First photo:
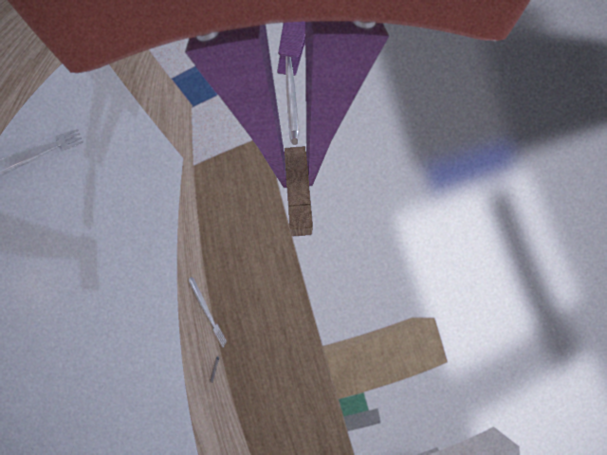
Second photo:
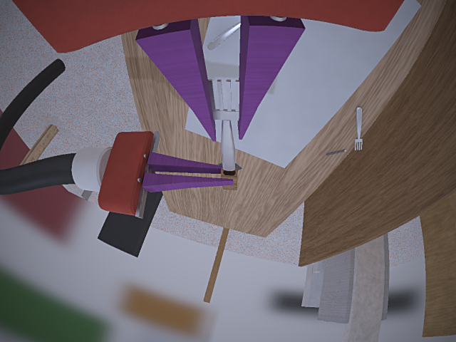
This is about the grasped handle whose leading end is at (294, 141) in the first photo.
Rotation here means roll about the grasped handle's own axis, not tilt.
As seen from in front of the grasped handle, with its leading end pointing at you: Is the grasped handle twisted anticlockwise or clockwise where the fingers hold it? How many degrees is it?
anticlockwise, 7.4°
